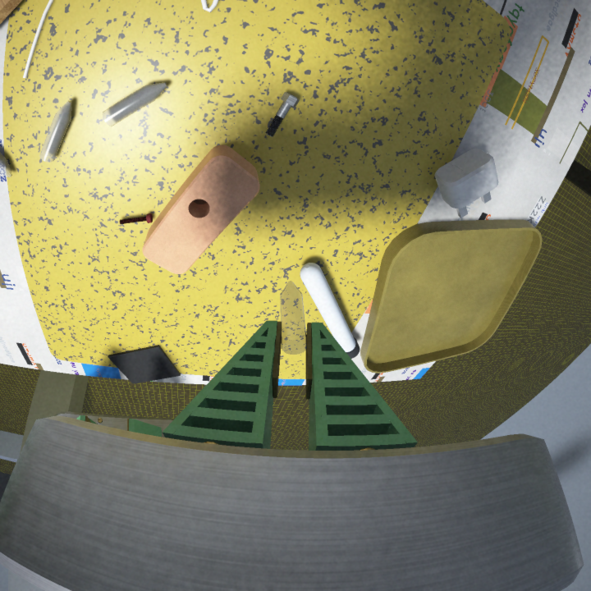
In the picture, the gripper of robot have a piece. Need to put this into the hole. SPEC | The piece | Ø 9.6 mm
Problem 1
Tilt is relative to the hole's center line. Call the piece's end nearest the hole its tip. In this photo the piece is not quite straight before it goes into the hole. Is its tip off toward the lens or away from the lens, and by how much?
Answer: Toward the lens, 2°
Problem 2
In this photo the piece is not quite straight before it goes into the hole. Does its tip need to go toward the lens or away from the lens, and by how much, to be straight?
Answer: Away from the lens, 2°
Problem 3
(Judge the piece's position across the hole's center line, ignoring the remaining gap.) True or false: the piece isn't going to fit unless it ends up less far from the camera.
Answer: True
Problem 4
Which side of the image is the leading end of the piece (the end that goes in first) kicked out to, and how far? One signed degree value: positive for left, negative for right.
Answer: -7°
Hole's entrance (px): (199, 208)
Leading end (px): (290, 282)
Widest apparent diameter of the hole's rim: 21 px
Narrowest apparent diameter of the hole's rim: 19 px
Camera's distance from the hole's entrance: 17.5 cm
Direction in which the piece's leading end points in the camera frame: [-0.05, -0.71, 0.71]
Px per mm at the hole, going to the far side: 1.7
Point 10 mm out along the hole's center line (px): (197, 218)
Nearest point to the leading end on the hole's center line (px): (192, 263)
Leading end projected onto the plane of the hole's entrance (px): (276, 226)
